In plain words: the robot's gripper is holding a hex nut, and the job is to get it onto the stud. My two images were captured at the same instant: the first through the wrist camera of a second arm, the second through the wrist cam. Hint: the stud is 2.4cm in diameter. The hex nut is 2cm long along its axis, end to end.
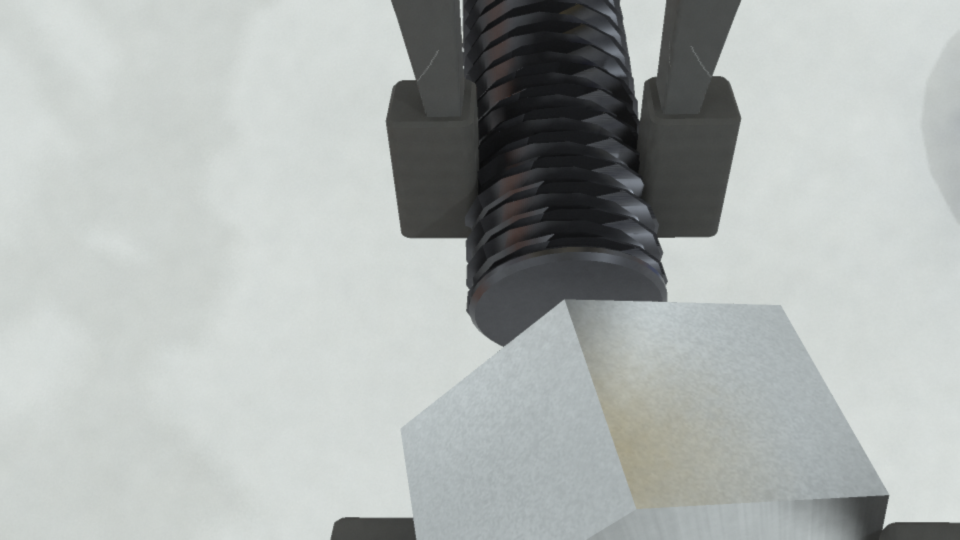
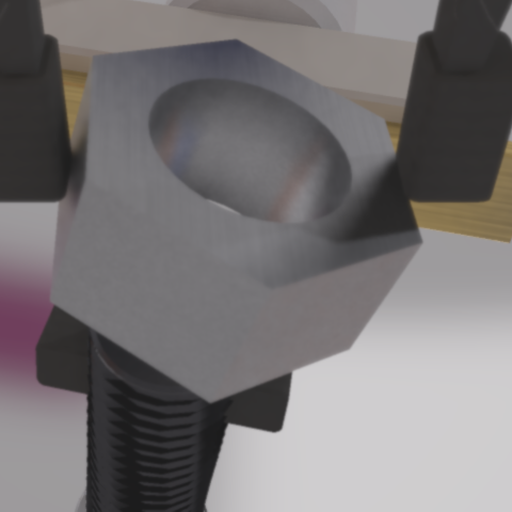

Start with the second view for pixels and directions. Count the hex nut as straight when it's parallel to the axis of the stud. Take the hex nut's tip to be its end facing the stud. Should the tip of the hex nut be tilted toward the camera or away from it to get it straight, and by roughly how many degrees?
Away from the camera, 8°

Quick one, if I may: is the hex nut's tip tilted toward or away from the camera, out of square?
Toward

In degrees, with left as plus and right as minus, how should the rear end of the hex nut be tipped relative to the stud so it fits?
+11°

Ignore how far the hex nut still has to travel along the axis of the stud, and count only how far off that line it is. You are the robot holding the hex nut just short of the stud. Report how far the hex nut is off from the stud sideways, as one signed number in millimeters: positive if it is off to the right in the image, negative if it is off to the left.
+2.8 mm

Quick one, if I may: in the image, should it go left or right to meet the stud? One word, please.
left

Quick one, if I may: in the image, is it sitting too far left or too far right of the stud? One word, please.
right
